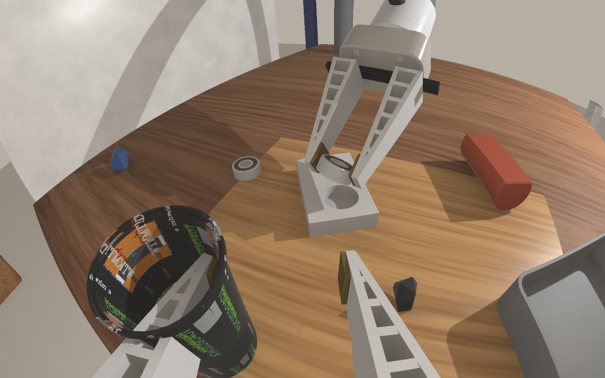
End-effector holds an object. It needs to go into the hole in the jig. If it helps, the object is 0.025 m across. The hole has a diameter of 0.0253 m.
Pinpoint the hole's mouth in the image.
(340, 196)
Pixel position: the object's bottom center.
(333, 175)
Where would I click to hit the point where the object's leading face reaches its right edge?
(350, 182)
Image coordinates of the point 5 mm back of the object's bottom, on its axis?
(336, 168)
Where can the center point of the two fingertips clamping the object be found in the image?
(332, 174)
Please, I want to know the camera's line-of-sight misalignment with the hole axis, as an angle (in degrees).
49°
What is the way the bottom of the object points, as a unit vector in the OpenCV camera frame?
[-0.38, 0.85, 0.37]
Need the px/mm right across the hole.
1.4
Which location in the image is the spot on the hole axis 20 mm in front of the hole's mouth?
(341, 173)
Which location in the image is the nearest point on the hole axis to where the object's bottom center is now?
(341, 175)
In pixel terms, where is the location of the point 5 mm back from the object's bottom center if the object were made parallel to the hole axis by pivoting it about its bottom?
(333, 168)
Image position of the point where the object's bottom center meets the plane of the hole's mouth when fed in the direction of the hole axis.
(333, 196)
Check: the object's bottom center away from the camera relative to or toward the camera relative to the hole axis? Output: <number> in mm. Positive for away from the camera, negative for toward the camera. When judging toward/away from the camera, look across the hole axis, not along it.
0.0
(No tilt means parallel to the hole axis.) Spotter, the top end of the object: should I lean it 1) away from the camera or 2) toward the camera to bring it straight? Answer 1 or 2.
2
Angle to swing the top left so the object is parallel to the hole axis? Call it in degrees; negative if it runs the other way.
23
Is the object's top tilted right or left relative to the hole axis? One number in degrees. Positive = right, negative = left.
23
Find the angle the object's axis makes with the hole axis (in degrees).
30°
